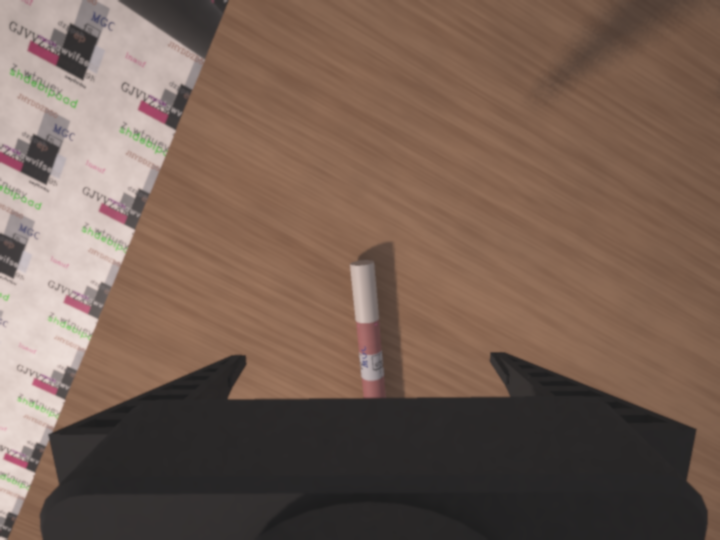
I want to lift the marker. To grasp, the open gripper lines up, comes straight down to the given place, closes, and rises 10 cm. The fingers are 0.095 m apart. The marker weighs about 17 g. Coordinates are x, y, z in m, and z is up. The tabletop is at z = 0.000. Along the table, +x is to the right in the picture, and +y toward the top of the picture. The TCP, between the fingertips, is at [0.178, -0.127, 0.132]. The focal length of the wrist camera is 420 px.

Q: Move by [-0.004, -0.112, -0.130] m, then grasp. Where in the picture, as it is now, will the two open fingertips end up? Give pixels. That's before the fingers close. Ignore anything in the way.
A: [297, 420] and [423, 419]

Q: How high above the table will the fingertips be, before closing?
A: 0.002 m

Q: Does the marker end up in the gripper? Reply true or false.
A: true

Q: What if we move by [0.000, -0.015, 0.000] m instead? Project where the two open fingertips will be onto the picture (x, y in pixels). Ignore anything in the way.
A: [249, 394] and [486, 392]

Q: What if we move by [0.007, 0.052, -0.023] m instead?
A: [270, 219] and [499, 215]
